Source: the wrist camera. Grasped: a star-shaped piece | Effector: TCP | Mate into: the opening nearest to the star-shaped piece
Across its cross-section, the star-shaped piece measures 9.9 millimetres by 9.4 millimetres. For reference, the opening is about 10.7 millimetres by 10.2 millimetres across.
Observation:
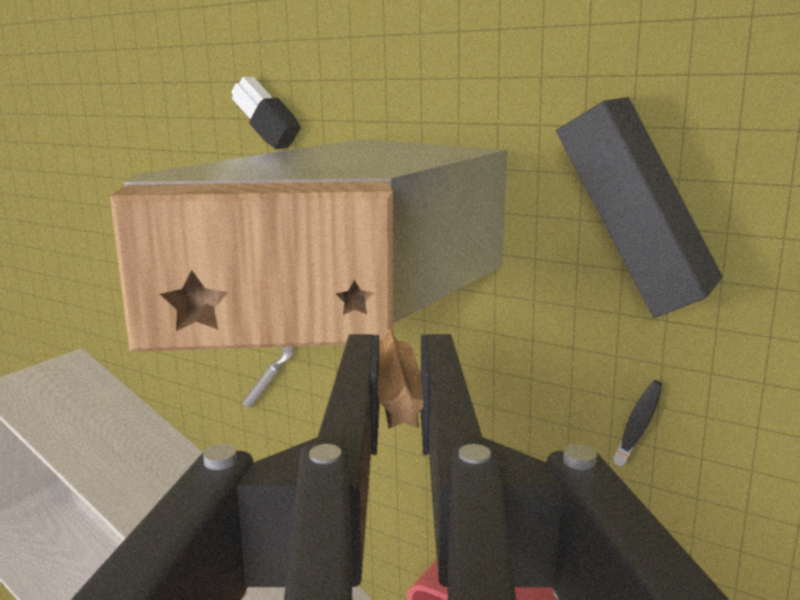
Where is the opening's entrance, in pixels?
[354, 299]
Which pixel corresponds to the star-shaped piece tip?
[389, 348]
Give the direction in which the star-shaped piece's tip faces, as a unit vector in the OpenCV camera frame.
[-0.11, -0.32, 0.94]
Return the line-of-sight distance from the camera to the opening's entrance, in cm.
19.9 cm
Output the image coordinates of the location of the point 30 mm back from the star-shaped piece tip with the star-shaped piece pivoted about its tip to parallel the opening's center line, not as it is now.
[400, 405]
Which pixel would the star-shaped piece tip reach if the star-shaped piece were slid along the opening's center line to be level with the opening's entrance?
[381, 308]
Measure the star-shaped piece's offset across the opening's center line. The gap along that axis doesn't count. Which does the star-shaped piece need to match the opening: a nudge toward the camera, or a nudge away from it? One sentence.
It needs a nudge toward the camera.
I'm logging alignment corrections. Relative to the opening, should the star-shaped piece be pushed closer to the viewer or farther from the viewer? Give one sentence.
It should be pushed closer to the viewer.
